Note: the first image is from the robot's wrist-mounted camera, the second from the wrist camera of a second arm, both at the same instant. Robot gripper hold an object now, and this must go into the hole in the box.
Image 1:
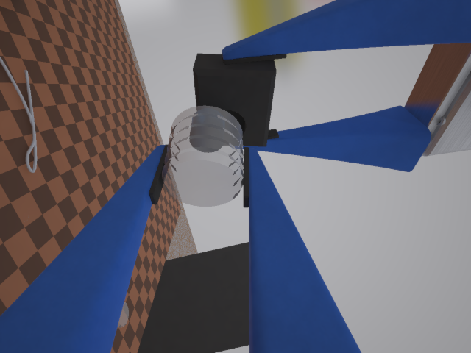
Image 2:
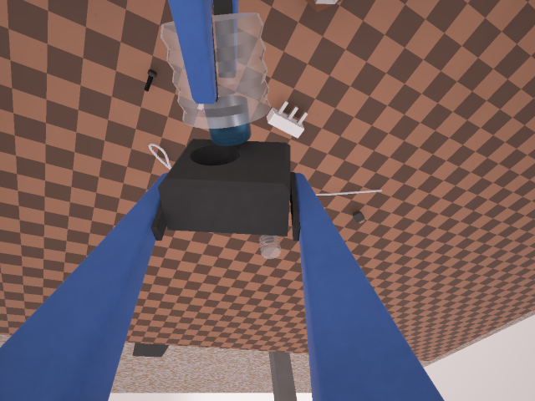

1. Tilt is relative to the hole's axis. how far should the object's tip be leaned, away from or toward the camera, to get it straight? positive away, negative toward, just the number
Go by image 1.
+5.8°
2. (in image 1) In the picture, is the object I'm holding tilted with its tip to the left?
Yes
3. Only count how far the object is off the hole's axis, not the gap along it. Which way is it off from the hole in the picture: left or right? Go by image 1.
Left
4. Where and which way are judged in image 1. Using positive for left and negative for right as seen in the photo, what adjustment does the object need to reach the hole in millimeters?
-8.4 mm
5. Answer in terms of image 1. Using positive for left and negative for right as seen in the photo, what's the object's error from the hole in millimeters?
+8.4 mm
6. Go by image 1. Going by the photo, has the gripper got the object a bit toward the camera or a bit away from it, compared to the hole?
A bit toward the camera, 3.1 mm.
